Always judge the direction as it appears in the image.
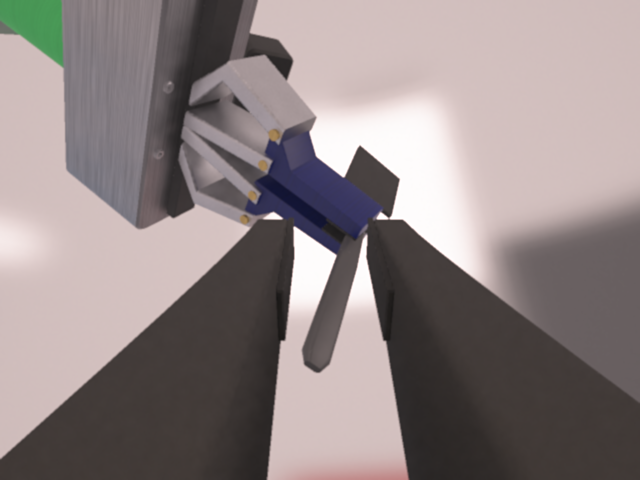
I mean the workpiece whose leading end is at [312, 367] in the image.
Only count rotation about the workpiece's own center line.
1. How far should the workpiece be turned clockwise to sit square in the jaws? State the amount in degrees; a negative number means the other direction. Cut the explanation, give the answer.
-15
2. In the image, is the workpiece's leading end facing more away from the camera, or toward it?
toward
